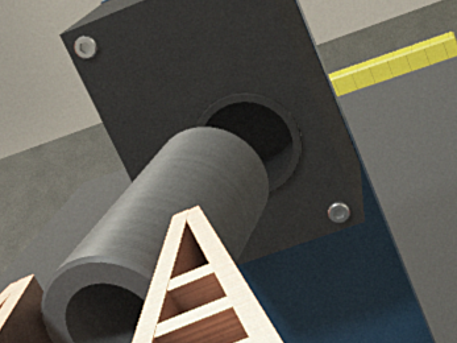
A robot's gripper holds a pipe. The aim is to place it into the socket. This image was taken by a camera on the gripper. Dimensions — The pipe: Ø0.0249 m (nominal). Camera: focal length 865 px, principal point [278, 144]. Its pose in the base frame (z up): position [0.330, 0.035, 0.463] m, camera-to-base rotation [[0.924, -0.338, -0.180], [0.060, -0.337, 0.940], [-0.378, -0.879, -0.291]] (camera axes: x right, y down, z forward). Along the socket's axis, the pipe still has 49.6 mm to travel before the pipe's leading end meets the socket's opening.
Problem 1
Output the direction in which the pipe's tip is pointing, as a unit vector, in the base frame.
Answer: [0.17, 0.98, 0.00]
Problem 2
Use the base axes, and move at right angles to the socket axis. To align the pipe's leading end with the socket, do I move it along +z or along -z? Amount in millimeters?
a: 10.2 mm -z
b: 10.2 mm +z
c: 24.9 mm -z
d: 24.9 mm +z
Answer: a
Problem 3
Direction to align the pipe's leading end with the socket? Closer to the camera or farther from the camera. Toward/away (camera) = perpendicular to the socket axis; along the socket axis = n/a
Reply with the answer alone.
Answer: farther
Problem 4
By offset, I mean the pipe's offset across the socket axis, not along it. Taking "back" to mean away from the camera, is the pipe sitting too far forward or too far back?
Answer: too far forward
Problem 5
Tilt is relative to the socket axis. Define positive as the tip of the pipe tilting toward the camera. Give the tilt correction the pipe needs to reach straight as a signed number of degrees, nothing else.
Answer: -6
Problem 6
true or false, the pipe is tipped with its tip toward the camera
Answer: true
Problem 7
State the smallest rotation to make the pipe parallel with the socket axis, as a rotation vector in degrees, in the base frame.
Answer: [0, 0, 10]
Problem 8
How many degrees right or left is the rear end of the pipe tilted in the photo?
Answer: 8° left.
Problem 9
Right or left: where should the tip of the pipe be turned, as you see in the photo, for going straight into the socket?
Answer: left
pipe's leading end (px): [211, 182]
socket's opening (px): [246, 146]
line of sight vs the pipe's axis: 31 degrees
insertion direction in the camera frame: [0.06, -0.34, 0.94]
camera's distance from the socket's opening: 23.2 cm
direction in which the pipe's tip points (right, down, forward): [0.22, -0.39, 0.90]
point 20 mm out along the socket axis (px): [238, 174]
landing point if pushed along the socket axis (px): [236, 111]
